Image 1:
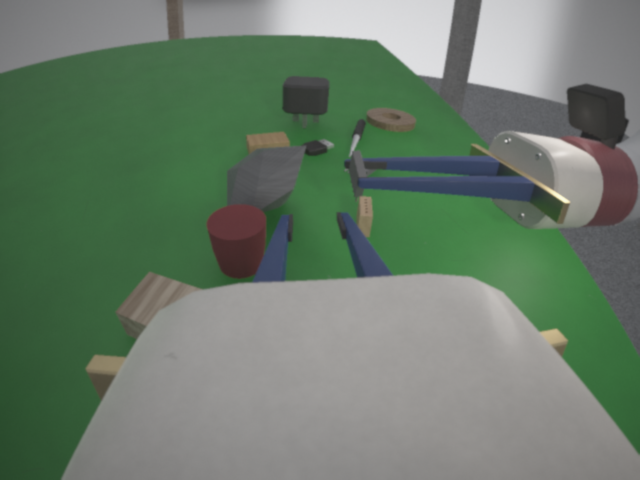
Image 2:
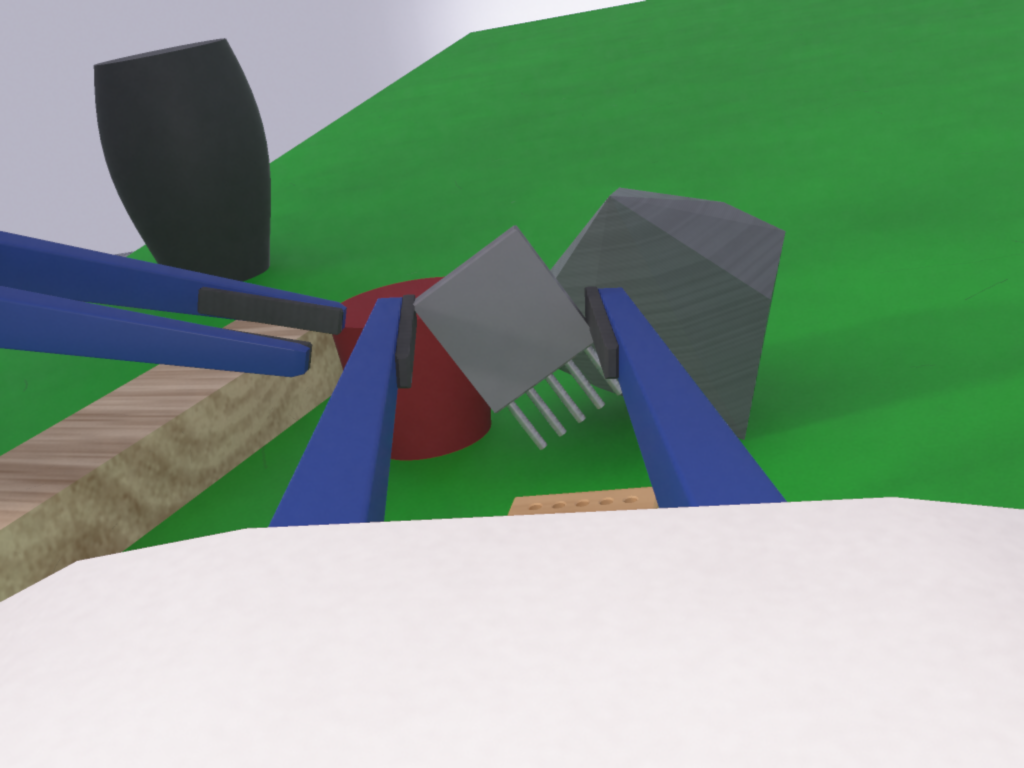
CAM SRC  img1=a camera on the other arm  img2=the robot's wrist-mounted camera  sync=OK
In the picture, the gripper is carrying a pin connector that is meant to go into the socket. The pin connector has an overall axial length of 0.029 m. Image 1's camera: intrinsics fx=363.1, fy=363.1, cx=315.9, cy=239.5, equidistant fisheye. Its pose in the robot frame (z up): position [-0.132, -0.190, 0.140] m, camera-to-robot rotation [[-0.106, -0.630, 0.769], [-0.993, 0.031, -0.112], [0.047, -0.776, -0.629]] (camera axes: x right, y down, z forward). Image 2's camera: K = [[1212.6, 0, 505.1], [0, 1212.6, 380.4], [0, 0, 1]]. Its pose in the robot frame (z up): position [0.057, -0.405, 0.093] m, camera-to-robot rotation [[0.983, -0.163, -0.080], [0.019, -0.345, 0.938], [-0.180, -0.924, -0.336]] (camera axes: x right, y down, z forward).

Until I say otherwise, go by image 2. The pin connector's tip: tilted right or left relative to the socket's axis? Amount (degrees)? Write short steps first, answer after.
Tip at [581, 419]
20 mm back along its center line: [500, 313]
If it were straight, that would be at [559, 291]
The difference has a component of 62.0 px left
At about 6.99 px/mm, that's 62.0 / 6.99 = 8.9 mm
Its tail end leans asin(8.9 / 20) = 26° that way, so its tip points right
Answer: Right, 26°

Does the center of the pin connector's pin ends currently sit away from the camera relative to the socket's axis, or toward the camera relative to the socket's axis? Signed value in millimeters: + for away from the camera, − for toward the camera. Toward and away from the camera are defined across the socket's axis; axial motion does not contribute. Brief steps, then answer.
Image 2: tip at [581, 419], socket at [582, 503]
Image 1: tip at [353, 191], socket at [365, 205]
Let g be the gap along the axis, d the offset away from image 2's camera, and s the offset to the right in image 2
s ≈ 2.0 mm
In image 2 it looks 12.0 mm out along the axis: 0.9 g + 0.44 d = 12.0
In image 1 it looks -8.6 mm across the axis (right is positive): -0.95 d - 0.32 s = -8.6
Solving: g = 9.2 mm, d = 8.4 mm
Answer: 8.4

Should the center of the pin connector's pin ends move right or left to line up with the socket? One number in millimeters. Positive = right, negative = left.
-2.0

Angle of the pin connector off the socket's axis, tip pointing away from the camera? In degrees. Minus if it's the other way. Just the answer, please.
-5

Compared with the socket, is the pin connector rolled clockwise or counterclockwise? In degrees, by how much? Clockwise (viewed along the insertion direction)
Counterclockwise, 14°
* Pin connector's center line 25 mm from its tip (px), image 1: [358, 167]
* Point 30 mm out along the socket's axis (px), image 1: [372, 162]
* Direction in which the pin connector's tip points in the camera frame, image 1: [-0.02, 0.41, 0.91]
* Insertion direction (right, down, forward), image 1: [-0.05, 0.78, 0.63]
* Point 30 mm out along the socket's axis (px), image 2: [547, 305]
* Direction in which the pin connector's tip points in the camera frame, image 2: [0.60, 0.77, 0.20]
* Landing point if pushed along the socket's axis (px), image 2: [591, 476]
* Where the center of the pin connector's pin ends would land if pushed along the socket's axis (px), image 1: [352, 204]

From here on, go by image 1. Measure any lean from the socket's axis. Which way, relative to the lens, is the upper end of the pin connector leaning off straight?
Toward the lens
